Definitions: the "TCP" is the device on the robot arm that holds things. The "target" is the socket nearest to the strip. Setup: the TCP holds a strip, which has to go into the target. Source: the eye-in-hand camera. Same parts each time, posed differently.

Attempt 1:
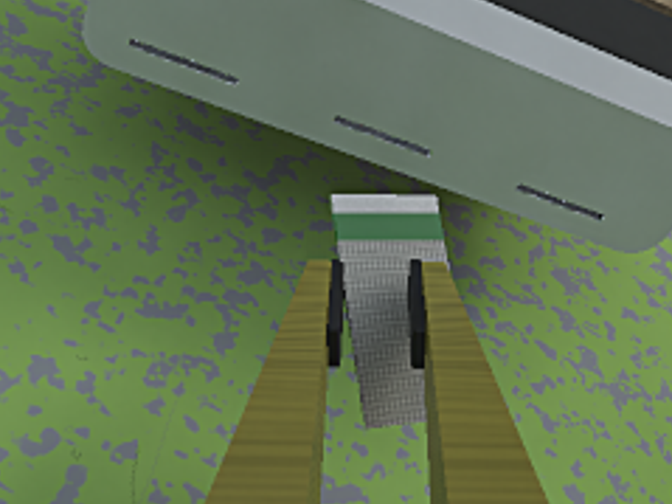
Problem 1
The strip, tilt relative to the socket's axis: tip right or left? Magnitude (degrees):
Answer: Left, 8.8 degrees
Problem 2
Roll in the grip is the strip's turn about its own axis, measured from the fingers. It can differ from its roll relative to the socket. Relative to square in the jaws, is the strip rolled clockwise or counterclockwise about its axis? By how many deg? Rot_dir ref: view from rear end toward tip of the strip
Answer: Clockwise, 26.4 degrees
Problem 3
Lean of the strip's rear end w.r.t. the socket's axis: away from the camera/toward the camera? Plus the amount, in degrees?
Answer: Away, 31.2 degrees
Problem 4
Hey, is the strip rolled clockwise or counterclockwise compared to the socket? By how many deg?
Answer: Counterclockwise, 0.2 degrees
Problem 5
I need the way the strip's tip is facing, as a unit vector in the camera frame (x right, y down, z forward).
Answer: [-0.15, -0.95, 0.28]

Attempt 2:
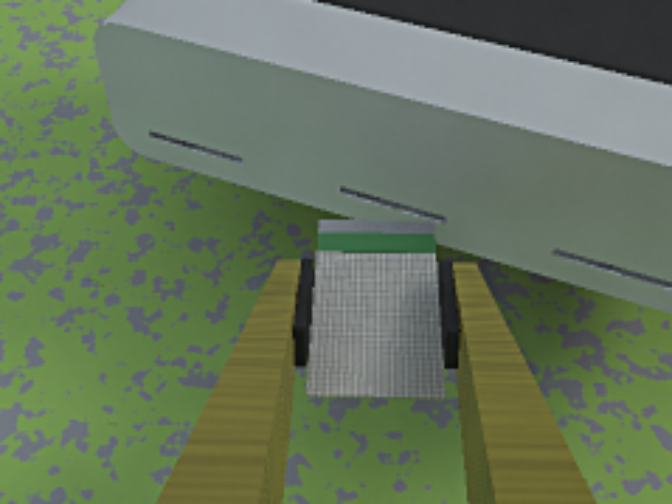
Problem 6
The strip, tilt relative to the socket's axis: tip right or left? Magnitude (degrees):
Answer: Left, 18.3 degrees
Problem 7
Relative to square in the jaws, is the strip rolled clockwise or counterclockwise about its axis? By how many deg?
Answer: 0.0 degrees
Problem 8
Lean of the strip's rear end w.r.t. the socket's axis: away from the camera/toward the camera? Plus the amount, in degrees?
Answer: Toward, 11.1 degrees
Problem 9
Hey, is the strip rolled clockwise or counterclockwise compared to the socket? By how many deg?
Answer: Counterclockwise, 1.6 degrees
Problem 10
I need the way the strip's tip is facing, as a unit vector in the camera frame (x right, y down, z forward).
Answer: [0.02, -0.68, 0.73]

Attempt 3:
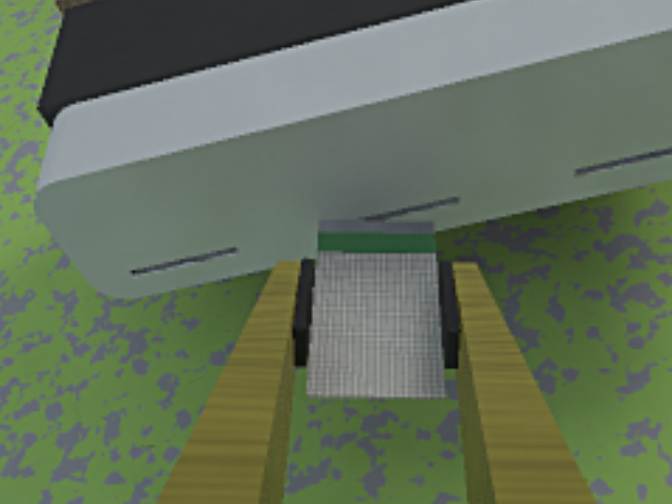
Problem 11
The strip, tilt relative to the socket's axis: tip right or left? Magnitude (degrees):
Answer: Right, 4.0 degrees
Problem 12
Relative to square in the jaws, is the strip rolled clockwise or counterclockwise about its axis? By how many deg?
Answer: 0.0 degrees
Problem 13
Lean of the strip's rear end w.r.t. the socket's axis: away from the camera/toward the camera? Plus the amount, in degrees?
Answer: Toward, 5.0 degrees
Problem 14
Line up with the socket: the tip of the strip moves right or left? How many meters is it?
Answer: Right, 0.0058 m
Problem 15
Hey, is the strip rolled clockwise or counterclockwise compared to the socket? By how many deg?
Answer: Clockwise, 14.8 degrees
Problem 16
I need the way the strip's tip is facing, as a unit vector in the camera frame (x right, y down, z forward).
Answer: [0.02, -0.68, 0.73]

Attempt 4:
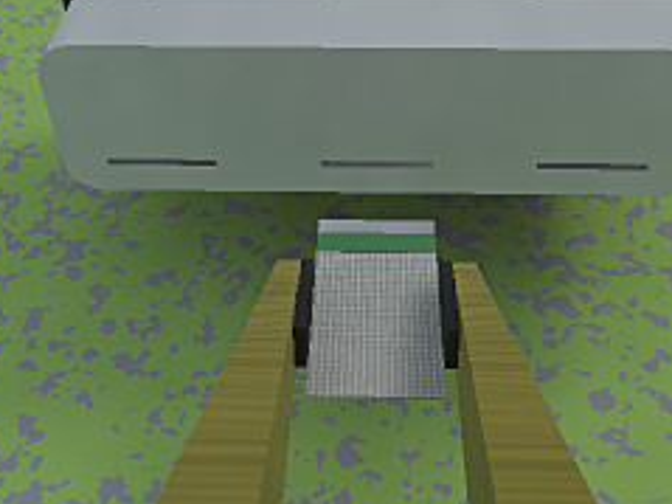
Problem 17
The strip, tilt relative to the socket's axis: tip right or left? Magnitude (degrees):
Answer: 0.0 degrees
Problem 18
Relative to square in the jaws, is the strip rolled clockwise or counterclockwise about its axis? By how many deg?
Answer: 0.0 degrees
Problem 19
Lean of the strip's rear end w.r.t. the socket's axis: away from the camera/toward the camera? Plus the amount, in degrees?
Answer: 0.0 degrees
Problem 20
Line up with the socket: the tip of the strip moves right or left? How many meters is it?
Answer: 0.0000 m
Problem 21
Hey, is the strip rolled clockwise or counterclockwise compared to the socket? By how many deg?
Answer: 0.0 degrees
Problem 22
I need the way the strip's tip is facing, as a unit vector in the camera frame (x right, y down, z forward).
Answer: [0.02, -0.68, 0.73]

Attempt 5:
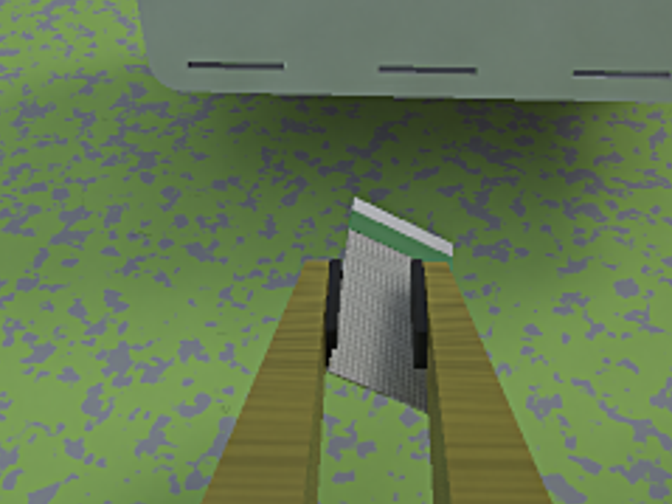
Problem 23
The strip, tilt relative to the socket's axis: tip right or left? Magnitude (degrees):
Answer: Right, 2.7 degrees
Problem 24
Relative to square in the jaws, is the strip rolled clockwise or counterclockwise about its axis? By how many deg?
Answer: Clockwise, 28.9 degrees
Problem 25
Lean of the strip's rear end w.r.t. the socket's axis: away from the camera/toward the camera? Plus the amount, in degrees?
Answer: Toward, 0.2 degrees
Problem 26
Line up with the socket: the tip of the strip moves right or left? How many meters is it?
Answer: Right, 0.0061 m
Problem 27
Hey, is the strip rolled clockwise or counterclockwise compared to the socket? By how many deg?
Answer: Clockwise, 28.9 degrees
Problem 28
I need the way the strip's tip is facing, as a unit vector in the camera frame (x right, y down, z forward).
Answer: [0.09, -0.67, 0.73]

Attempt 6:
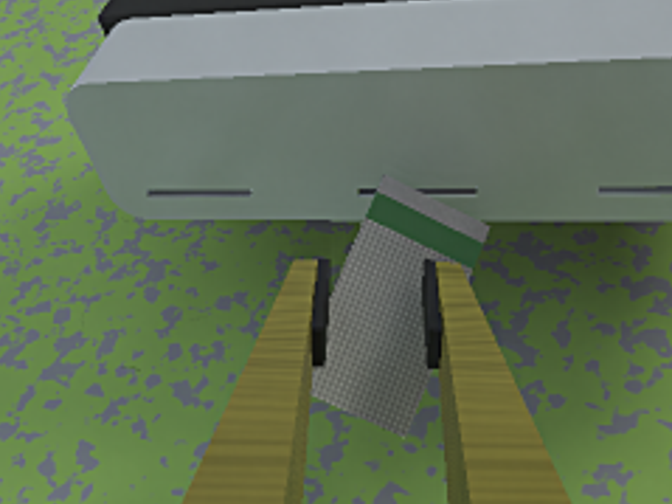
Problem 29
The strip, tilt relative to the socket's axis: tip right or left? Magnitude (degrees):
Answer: Right, 10.7 degrees
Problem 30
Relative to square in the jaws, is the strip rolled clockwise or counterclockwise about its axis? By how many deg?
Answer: Clockwise, 14.8 degrees
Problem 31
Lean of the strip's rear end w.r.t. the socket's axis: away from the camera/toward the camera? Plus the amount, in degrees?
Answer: Away, 27.7 degrees
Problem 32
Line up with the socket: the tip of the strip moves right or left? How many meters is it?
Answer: Left, 0.0048 m
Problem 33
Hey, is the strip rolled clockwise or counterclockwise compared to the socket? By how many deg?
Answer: Clockwise, 33.5 degrees
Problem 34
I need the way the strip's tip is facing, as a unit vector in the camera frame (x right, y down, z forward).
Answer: [0.39, -0.89, 0.25]

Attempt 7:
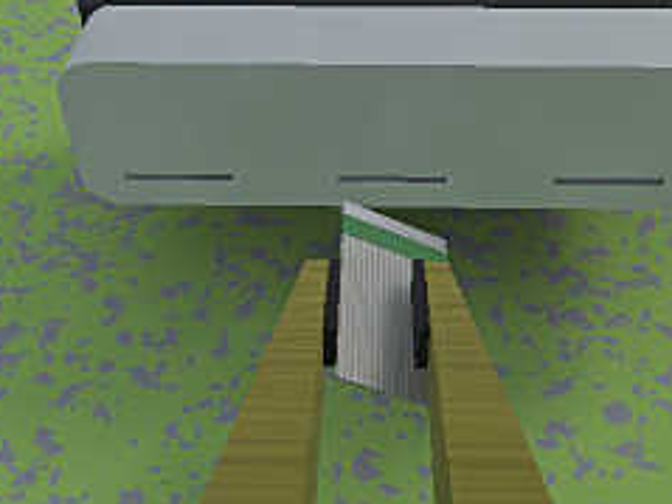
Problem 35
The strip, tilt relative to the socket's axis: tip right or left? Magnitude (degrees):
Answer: 0.0 degrees
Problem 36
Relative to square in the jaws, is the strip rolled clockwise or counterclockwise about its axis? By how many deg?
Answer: Clockwise, 26.9 degrees
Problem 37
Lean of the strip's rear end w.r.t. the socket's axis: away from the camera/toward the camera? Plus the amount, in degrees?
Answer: 0.0 degrees
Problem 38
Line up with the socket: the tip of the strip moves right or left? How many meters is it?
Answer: Left, 0.0002 m
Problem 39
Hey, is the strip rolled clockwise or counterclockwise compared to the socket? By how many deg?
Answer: Clockwise, 26.9 degrees
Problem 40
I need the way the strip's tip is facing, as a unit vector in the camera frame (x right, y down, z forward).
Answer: [0.02, -0.68, 0.73]

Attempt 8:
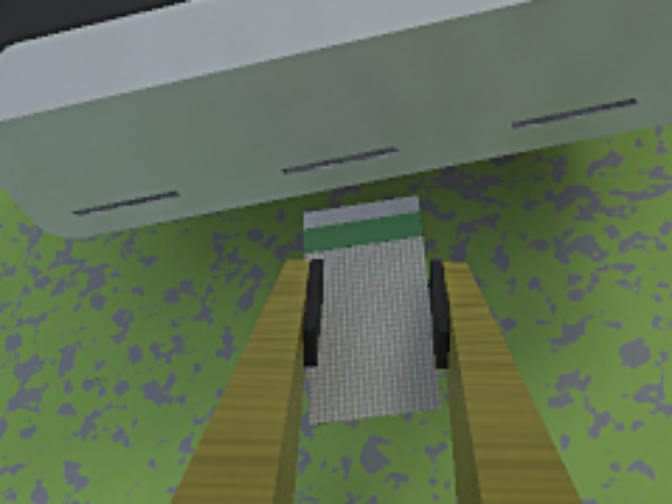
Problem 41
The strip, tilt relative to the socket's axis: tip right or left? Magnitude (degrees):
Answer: Left, 1.7 degrees
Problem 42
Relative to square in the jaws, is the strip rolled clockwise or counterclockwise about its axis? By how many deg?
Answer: Counterclockwise, 10.8 degrees
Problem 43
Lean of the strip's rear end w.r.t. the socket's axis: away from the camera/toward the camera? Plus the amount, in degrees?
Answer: Away, 6.7 degrees
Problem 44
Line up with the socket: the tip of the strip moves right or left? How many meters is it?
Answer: Left, 0.0044 m
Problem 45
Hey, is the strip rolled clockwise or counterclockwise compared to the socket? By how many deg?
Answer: Clockwise, 3.5 degrees
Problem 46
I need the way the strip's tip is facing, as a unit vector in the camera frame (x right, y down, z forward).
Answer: [-0.06, -0.85, 0.52]
